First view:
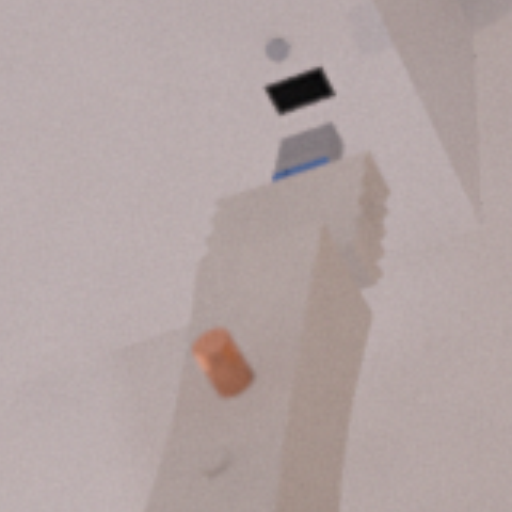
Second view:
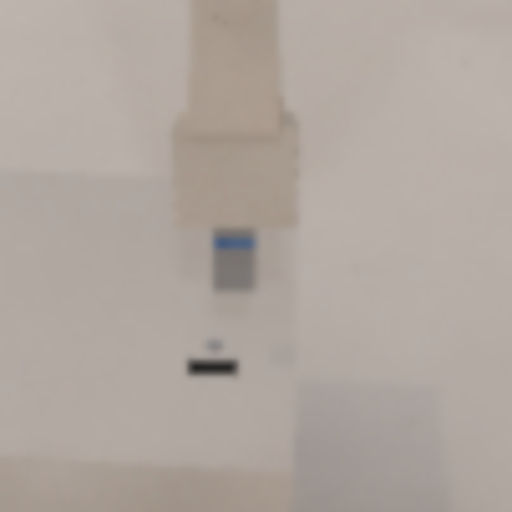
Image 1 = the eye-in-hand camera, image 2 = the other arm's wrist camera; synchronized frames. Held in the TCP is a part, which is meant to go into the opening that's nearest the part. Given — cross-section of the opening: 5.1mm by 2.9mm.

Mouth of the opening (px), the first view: (300, 91)
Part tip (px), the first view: (312, 140)
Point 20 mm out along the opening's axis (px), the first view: (281, 230)
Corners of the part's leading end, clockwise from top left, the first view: (281, 138), (332, 120), (344, 143), (293, 160)
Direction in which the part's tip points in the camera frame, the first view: [0.02, -0.52, 0.85]
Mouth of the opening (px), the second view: (212, 367)
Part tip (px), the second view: (234, 286)
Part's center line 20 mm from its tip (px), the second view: (235, 107)
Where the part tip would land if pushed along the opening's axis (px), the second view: (231, 366)
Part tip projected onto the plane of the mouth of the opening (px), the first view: (320, 78)
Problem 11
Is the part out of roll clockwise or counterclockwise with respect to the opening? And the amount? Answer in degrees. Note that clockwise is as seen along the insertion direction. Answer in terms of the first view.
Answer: 0 deg
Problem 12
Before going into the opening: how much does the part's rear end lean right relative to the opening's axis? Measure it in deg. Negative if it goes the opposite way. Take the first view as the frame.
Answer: -2
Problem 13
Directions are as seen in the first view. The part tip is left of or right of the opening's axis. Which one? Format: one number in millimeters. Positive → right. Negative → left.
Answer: 1.5
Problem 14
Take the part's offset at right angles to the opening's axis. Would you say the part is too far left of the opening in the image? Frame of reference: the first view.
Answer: No
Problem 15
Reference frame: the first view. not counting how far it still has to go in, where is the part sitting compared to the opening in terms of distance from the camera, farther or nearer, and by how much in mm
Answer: nearer, 1.5 mm
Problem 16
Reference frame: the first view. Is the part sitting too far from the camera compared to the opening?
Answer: No
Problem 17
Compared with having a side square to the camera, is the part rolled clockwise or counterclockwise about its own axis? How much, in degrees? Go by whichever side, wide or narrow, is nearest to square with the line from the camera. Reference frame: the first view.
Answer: 33 deg counterclockwise
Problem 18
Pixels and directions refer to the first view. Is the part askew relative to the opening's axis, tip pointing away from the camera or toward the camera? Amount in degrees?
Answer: 1 deg toward
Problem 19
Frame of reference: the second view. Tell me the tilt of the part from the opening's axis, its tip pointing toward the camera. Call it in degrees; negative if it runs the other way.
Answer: 0
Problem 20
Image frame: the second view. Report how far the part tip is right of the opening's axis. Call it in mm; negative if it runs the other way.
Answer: 2.1
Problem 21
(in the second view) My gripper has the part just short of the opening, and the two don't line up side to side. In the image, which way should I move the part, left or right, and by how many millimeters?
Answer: Left, 2.1 mm
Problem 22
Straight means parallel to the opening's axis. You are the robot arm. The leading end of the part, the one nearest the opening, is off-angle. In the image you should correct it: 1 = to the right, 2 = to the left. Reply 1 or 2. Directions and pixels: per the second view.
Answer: 2
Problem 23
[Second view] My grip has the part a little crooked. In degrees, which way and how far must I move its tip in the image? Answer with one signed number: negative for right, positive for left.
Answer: 2°
